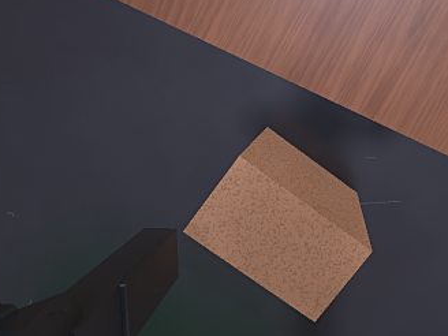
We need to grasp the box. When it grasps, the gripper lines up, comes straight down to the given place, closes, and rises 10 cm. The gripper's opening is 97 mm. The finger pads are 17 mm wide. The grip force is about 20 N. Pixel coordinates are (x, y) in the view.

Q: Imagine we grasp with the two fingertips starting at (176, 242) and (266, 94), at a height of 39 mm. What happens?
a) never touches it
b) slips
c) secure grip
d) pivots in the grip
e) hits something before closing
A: c
